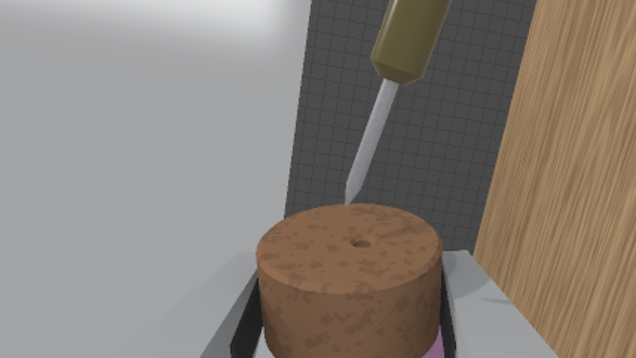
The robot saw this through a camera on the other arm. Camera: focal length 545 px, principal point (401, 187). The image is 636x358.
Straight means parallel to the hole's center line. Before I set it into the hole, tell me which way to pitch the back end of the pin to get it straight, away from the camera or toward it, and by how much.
Toward the camera by 6°
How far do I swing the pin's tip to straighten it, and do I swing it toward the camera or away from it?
6°, away from the camera
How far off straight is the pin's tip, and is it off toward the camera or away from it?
6°, toward the camera
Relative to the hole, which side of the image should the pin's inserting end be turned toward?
Right
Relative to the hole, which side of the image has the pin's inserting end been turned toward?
Left
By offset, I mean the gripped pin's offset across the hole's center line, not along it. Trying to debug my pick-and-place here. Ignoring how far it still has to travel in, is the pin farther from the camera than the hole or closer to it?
Closer
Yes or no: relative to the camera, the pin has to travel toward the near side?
No
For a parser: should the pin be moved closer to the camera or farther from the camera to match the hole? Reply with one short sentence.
It should be moved farther from the camera.
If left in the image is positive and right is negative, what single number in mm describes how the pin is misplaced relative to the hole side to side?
+2.6 mm
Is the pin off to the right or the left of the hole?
It's off to the left.
